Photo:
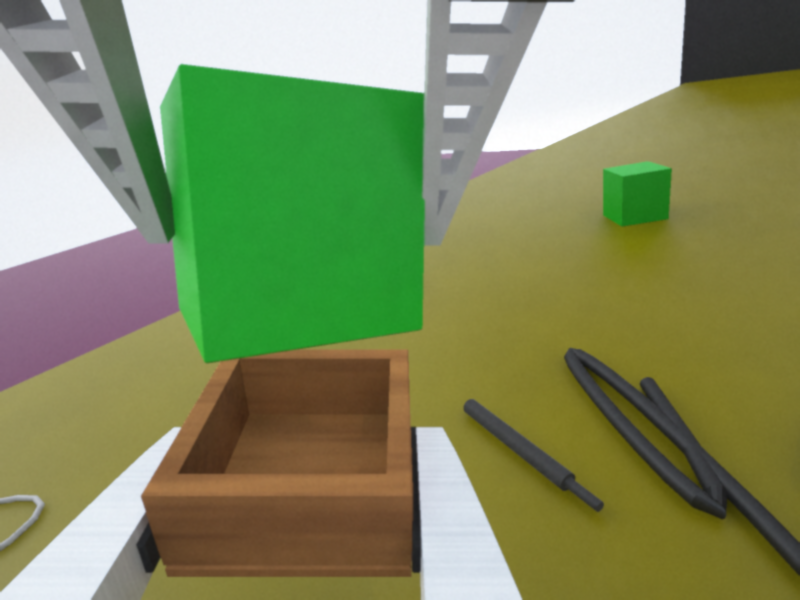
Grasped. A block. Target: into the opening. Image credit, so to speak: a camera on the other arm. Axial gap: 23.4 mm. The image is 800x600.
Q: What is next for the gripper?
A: Tilt the block's back end 4° left and 13° closer to the camera, pivoting on its leading end. Twist it 29° clockwise, as seen from its back end. Shift the block 2.5 mm farther from the camera. Then guide it straight in.

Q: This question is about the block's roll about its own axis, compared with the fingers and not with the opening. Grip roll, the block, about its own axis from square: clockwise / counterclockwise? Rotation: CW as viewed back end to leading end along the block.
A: Counterclockwise

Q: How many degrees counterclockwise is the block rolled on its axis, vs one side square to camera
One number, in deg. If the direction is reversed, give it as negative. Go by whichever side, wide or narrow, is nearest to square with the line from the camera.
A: 16
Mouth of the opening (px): [301, 406]
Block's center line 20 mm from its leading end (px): [287, 215]
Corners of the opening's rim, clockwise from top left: [239, 358], [390, 358], [386, 473], [177, 473]
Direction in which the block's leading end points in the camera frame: [-0.01, 0.97, 0.22]
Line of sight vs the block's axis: 75°
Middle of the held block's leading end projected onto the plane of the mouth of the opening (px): [302, 413]
